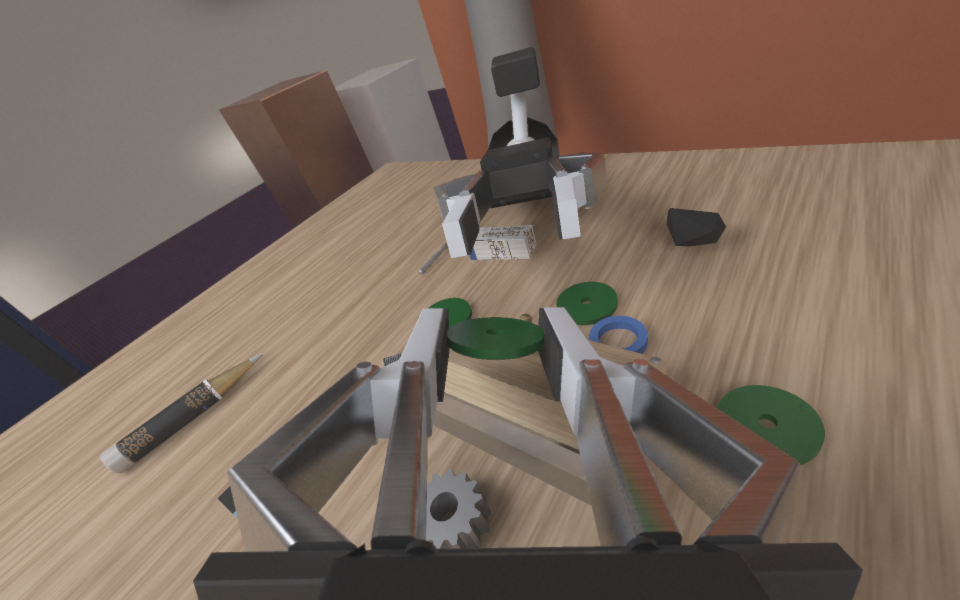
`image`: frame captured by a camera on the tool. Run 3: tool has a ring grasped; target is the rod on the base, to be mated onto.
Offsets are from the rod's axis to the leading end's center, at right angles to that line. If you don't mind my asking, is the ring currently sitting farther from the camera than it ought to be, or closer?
closer
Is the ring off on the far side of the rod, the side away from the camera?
No
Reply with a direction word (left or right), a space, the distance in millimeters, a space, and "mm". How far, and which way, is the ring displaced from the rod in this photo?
left 13.8 mm
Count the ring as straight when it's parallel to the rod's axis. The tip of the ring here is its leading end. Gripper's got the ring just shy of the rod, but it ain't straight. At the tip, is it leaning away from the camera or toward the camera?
Toward
